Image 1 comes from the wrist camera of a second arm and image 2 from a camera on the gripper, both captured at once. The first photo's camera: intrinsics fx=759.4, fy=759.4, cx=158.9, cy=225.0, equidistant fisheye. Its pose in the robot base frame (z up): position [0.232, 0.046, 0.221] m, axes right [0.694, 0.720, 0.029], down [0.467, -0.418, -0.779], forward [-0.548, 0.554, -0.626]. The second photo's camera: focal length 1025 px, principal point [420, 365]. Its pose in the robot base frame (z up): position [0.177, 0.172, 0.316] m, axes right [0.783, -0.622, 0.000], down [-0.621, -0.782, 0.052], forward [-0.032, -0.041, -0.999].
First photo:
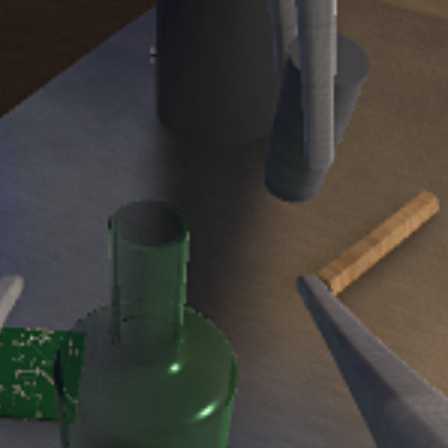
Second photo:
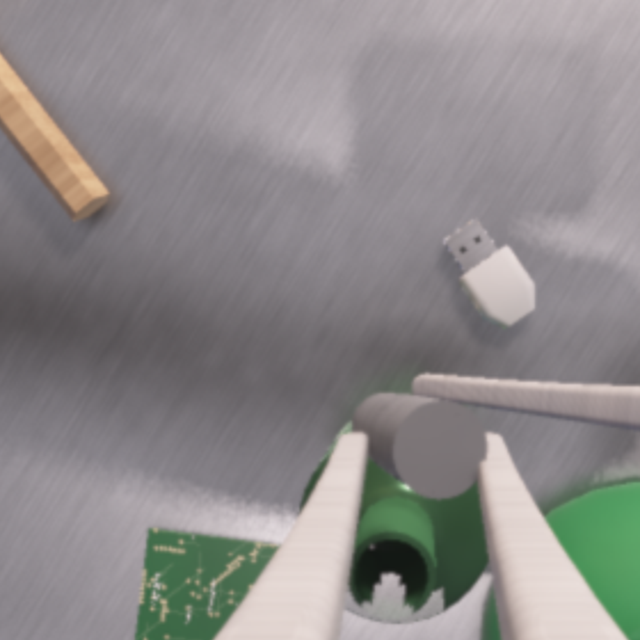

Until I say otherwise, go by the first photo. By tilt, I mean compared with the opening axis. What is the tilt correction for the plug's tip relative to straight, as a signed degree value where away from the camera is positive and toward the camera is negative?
-15°
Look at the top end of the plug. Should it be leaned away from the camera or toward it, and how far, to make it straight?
Away from the camera, 15 degrees
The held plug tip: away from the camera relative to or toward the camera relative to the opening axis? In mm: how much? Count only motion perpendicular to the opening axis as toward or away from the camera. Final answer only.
7.4 mm away
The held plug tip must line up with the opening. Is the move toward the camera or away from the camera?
Toward
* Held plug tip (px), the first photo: [291, 180]
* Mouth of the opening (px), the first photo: [149, 224]
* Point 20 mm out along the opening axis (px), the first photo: [151, 146]
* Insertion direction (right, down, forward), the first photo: [-0.03, 0.78, 0.63]
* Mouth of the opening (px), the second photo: [391, 575]
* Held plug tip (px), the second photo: [384, 426]
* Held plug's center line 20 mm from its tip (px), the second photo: [413, 438]
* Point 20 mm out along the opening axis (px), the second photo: [387, 605]
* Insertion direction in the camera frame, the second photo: [0.00, -0.05, 1.00]
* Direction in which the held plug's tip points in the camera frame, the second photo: [-0.27, -0.04, 0.96]
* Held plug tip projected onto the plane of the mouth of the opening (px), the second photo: [386, 420]
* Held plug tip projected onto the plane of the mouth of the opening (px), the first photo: [285, 217]
